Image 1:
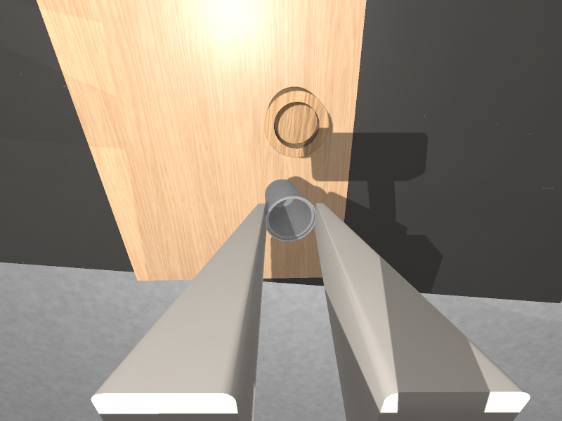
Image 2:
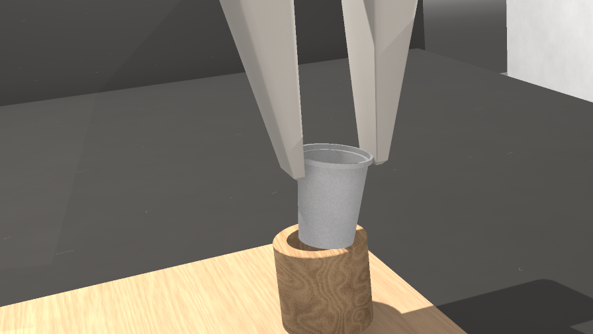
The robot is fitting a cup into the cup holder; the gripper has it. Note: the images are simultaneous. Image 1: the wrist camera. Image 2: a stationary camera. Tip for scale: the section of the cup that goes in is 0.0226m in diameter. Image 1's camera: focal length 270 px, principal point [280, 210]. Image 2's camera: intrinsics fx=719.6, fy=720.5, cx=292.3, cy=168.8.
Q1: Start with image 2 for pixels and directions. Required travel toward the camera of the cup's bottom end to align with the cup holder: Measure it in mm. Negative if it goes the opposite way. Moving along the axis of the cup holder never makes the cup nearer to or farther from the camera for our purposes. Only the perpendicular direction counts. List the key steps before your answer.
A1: Tip at [326, 238], cup holder at [319, 237]
Gap along the axis ≈ 18.0 mm
Pushed straight in, it lands at [329, 278]
Its miss has a component of 42.1 px toward the camera
Scale that way ≈ 0.94 px/mm
Offset = 42.1 / 0.94 = 44.8 mm
Final answer: -44.8
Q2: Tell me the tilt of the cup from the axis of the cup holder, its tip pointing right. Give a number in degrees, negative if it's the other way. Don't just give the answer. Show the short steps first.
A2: Tip at [326, 238]
30 mm back along its center line: [332, 167]
If it were straight, that would be at [319, 168]
The difference has a component of 13.0 px right
At about 2.53 px/mm, that's 13.0 / 2.53 = 5.1 mm
Its back end leans asin(5.1 / 30) = 10° that way, so its tip points left
Final answer: -10
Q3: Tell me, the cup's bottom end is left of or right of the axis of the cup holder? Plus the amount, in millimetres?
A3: Right, 2.7 mm
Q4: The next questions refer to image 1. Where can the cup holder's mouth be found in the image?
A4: [296, 126]
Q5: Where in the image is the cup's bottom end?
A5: [280, 193]
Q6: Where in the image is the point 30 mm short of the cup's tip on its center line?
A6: [289, 215]
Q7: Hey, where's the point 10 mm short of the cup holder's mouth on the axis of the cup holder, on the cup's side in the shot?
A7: [297, 129]
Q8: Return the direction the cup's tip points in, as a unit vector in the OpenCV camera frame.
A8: [-0.17, -0.48, 0.86]
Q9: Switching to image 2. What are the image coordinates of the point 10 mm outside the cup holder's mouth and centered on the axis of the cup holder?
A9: [317, 217]
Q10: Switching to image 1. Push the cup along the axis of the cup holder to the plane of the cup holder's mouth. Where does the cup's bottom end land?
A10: [280, 184]
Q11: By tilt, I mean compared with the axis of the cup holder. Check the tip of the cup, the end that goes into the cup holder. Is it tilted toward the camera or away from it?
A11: Toward the camera
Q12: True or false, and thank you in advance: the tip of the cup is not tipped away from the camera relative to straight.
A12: True
